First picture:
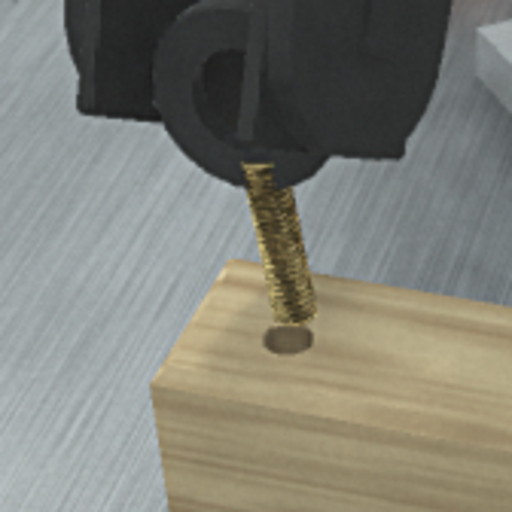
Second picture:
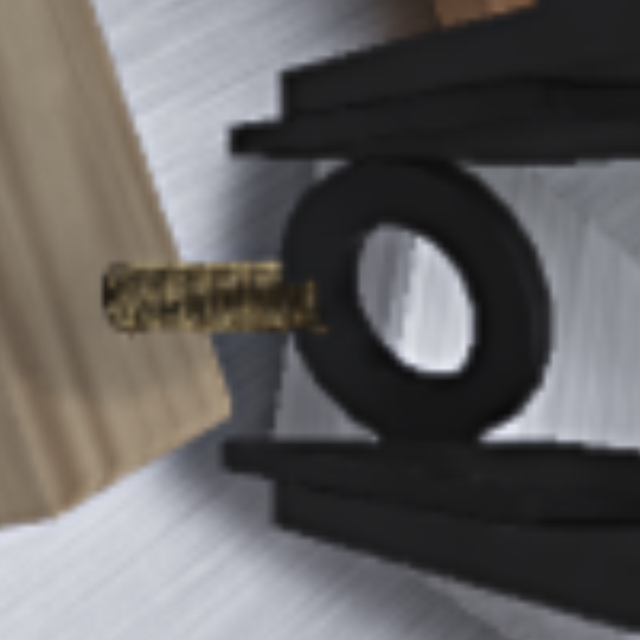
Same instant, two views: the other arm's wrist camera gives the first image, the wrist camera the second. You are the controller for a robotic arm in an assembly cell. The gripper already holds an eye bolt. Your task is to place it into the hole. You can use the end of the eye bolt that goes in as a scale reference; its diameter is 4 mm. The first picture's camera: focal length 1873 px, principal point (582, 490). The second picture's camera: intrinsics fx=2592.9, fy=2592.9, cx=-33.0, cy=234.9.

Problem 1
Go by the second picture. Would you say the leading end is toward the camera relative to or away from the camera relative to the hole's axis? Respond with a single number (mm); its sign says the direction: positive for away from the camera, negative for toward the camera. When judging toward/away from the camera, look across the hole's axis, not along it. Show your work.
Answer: The second picture: leading end at (129, 296), hole at (126, 298)
The first picture: leading end at (296, 316), hole at (288, 338)
Let g be the gap along the axis, d the offset away from the second picture's camera, and s the offset downward in the second picture
s ≈ -0.1 mm
In the second picture it looks 0.2 mm out along the axis: 0.77 g + 0.63 d = 0.2
In the first picture it looks 1.9 mm out along the axis: 0.78 g - 0.53 d + 0.33 s = 1.9
Solving: g = 1.5 mm, d = -1.5 mm
So: -1.5
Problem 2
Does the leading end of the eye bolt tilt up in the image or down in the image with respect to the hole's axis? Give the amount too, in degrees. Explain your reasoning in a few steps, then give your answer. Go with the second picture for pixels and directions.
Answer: Leading end at (129, 296)
20 mm back along its center line: (405, 300)
If it were straight, that would be at (411, 229)
The difference has a component of 67.9 px down in the image
At about 18.76 px/mm, that's 67.9 / 18.76 = 3.6 mm
Its rear end leans asin(3.6 / 20) = 10° that way, so its leading end points up in the image
So: Up, 10°
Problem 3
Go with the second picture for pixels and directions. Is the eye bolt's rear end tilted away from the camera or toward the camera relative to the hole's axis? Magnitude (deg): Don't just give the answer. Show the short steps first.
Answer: If it were straight, the eye bolt would be seen about 51° from end-on
It's seen about 47° from end-on
Its rear end leans 51 - 47 = 4° toward the camera, so its leading end points away from the camera
So: Toward, 4°
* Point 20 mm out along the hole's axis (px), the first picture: (271, 141)
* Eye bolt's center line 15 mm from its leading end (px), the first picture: (262, 157)
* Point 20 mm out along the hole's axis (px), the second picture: (404, 233)
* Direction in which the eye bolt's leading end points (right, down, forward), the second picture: [-0.69, 0.01, 0.72]
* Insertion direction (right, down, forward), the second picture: [-0.71, 0.20, 0.67]
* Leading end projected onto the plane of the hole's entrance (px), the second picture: (110, 300)
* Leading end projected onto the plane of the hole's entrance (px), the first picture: (297, 329)
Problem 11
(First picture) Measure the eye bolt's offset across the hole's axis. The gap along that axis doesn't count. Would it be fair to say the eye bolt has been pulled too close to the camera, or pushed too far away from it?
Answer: pushed
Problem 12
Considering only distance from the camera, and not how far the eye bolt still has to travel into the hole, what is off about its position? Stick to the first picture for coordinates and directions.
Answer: It is too far from the camera
